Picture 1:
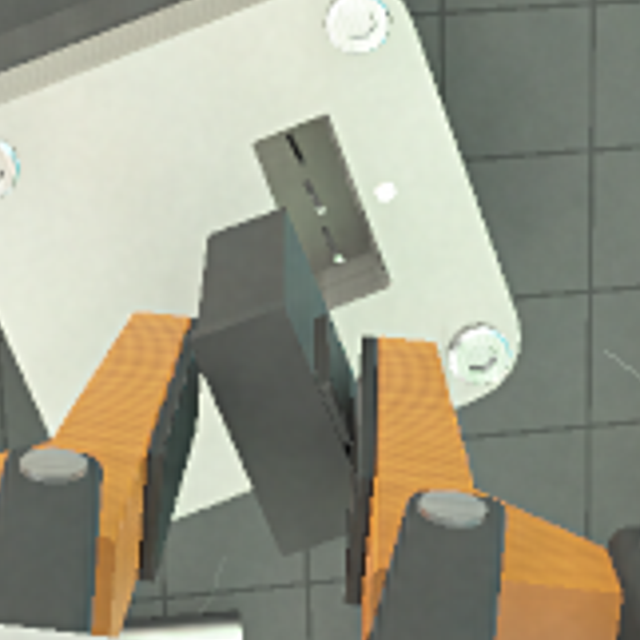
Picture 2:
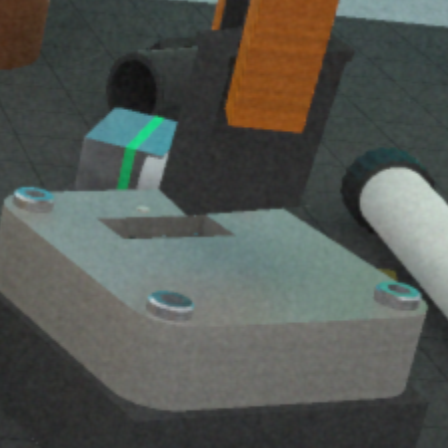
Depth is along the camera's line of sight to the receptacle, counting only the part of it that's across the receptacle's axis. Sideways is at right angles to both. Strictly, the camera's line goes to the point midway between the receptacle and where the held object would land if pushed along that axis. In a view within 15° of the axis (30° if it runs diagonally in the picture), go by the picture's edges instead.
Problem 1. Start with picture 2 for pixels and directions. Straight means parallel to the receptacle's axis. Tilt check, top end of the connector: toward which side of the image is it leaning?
Right
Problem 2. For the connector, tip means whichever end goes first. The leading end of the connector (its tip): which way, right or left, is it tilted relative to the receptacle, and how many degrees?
Left, 3.1°
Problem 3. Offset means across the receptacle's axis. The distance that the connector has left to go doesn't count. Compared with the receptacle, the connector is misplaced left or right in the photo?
Right
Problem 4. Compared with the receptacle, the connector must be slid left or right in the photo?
Left
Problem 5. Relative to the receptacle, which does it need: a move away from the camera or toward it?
away
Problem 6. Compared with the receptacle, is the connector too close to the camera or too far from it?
Too close
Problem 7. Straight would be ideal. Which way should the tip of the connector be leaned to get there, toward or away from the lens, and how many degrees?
Toward the lens, 7.5°
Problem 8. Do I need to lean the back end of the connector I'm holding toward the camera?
No.
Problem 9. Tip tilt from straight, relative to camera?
7.5° away from the camera.
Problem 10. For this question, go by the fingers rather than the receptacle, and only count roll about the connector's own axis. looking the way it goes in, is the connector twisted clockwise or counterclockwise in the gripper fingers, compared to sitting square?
counterclockwise
